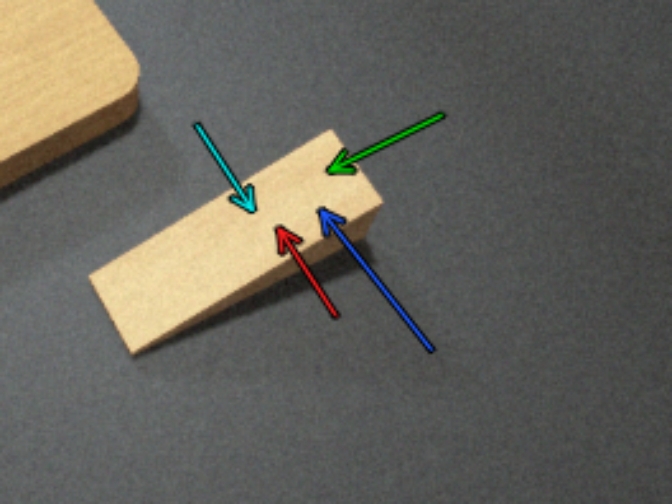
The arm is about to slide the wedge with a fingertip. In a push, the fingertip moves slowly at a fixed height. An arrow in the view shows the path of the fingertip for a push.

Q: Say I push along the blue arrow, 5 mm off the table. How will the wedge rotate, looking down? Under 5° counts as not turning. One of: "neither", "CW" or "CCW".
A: CCW

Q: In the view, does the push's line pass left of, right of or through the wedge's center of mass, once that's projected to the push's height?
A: Right of it

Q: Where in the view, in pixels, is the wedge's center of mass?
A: (260, 232)

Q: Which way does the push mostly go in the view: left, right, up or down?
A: up

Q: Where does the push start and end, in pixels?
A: From (431, 349) to (322, 211)
